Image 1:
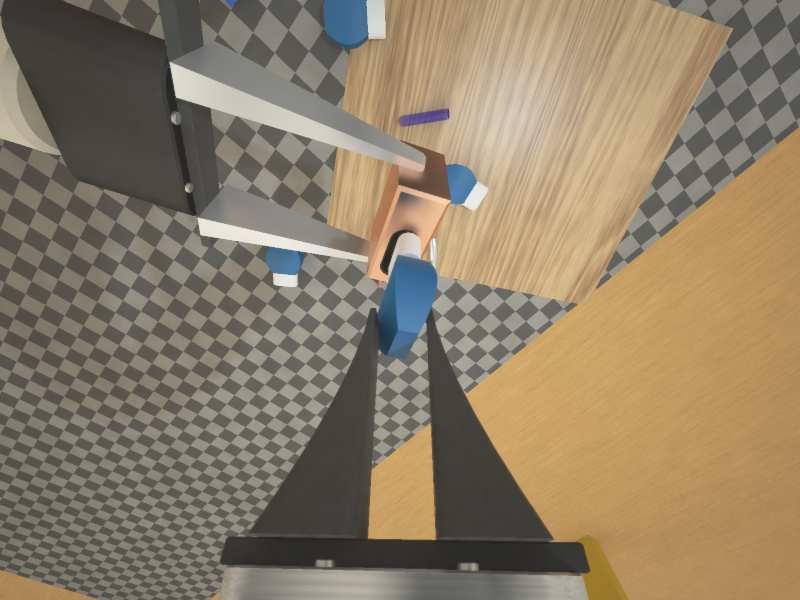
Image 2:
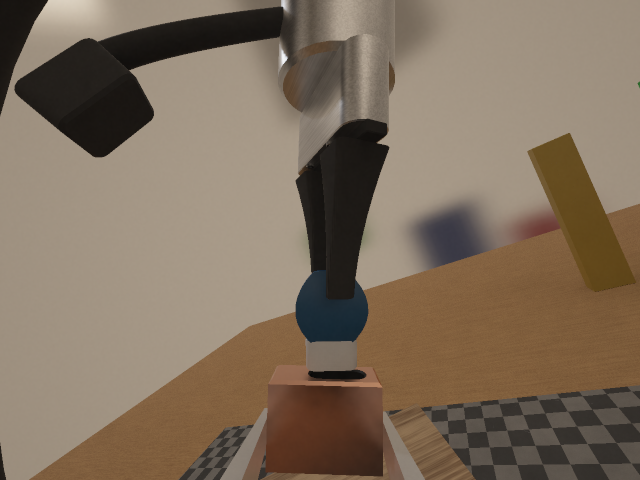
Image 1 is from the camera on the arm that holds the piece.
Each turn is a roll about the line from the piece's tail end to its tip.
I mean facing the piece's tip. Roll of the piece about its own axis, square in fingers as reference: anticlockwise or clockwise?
anticlockwise

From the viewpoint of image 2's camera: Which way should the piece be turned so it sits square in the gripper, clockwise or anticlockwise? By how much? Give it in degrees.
19.2 deg anticlockwise

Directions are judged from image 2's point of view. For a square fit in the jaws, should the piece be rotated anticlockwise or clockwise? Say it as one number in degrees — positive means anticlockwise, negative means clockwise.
+19.2
